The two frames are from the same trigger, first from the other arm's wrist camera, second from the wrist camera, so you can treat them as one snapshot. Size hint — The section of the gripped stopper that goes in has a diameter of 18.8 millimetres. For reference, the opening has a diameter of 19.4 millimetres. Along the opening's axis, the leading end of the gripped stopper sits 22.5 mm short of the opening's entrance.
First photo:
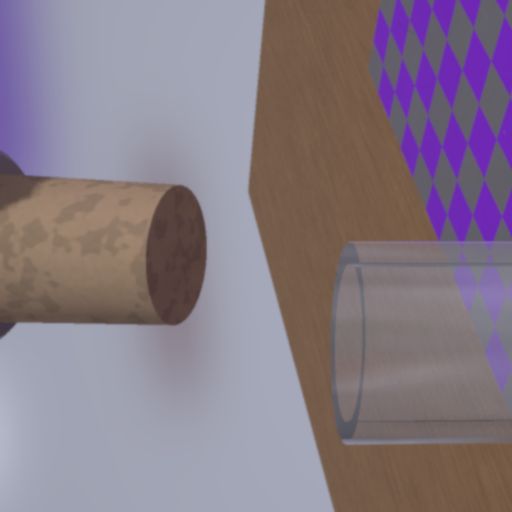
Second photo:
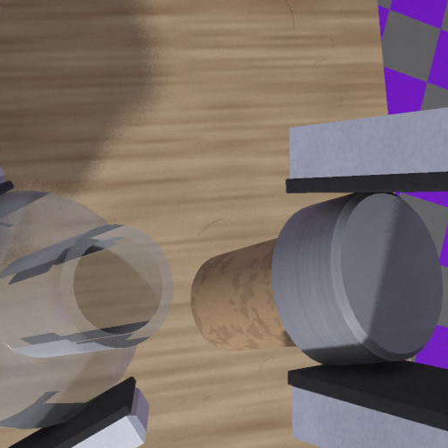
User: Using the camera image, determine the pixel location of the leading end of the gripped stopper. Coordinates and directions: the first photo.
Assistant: [178, 255]
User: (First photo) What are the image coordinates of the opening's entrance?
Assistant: [349, 341]
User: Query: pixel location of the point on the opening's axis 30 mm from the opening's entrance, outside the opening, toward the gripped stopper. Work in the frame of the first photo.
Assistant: [99, 343]
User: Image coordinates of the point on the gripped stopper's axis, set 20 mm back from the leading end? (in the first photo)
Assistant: [25, 249]
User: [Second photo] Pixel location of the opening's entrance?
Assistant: [119, 285]
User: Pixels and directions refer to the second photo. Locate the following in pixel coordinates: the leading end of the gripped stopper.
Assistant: [229, 302]
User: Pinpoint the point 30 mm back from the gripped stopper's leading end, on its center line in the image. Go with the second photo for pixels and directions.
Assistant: [350, 280]
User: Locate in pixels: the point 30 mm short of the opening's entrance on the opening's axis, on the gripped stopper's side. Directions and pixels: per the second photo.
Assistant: [201, 264]
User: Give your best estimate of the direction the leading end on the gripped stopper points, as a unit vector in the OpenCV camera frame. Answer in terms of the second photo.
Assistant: [-0.70, 0.21, 0.68]
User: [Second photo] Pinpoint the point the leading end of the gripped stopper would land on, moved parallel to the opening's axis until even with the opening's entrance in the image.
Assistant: [167, 313]
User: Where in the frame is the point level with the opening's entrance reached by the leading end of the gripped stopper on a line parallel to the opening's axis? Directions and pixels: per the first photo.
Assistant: [357, 255]
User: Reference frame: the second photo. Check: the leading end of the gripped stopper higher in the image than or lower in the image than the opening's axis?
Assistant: lower
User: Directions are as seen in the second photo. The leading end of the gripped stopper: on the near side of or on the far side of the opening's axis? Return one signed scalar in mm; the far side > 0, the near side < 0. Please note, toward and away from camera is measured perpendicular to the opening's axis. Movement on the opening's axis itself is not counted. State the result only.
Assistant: 9.3
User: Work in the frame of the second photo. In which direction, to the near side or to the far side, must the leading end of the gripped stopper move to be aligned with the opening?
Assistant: near side
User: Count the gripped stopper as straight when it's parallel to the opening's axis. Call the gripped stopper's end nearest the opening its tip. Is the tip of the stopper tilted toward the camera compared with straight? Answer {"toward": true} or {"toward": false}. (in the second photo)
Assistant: {"toward": true}
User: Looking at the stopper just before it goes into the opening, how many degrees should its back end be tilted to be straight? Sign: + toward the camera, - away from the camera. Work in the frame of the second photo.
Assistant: +5°
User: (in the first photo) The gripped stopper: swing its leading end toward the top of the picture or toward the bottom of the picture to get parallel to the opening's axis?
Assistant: up
